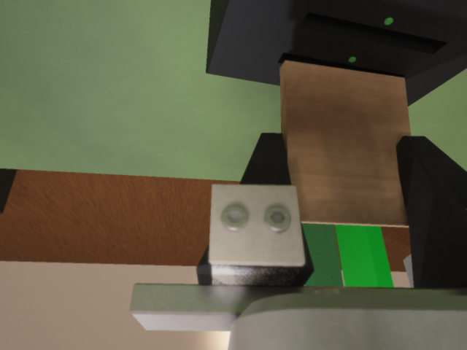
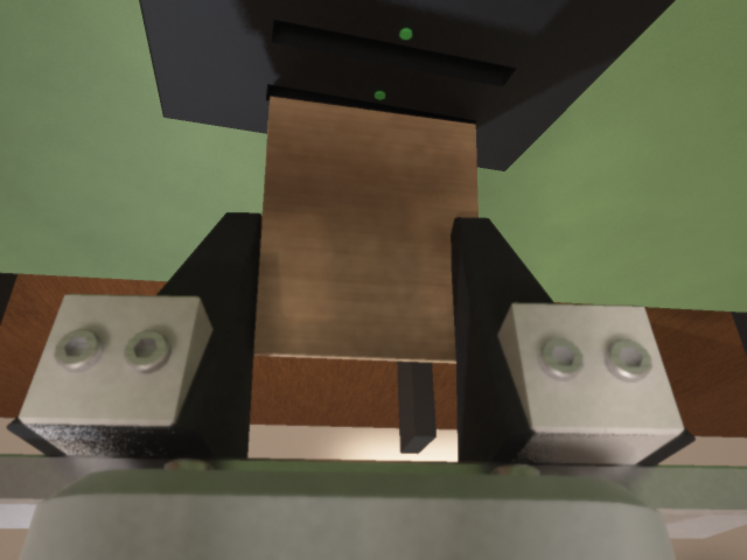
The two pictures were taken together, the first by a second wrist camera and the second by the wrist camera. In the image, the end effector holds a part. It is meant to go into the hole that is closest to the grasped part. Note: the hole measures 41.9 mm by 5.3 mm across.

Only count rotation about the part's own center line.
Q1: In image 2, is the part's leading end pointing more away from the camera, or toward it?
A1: away
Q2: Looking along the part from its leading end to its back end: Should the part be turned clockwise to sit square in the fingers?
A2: yes
